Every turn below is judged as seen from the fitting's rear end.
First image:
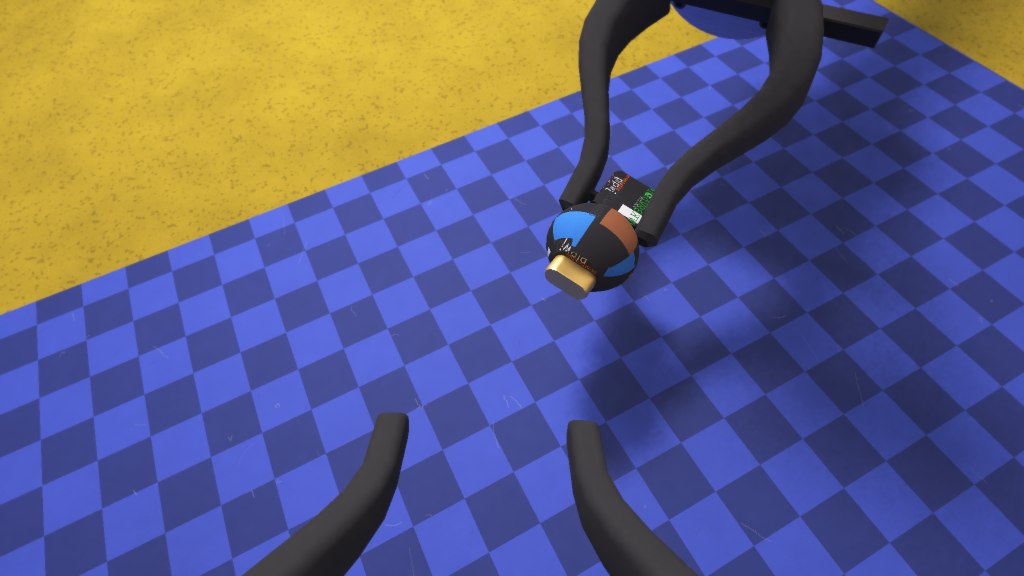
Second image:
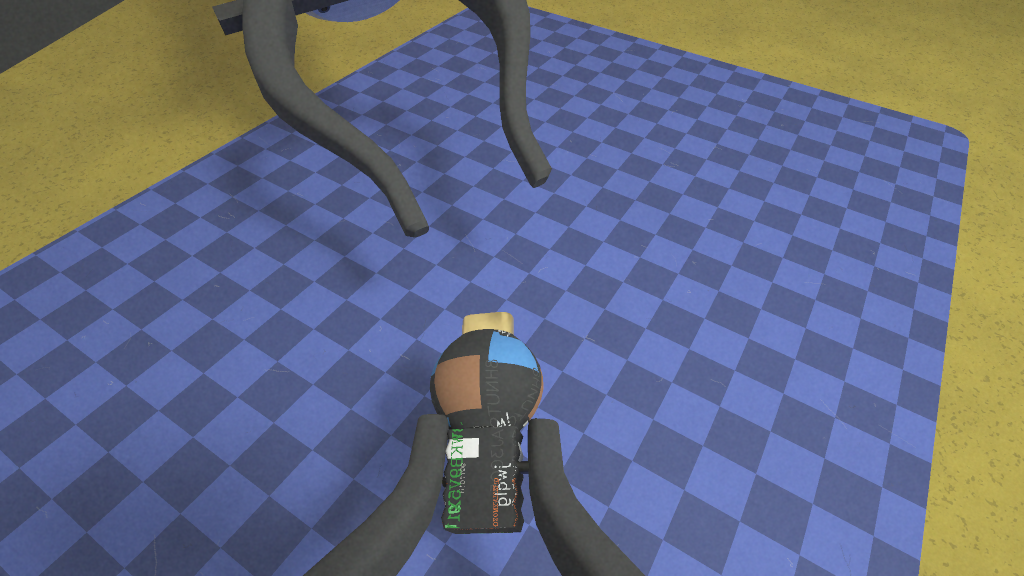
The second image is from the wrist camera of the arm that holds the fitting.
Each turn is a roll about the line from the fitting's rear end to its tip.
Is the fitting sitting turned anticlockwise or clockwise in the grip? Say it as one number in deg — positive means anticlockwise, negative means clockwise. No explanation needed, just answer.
14
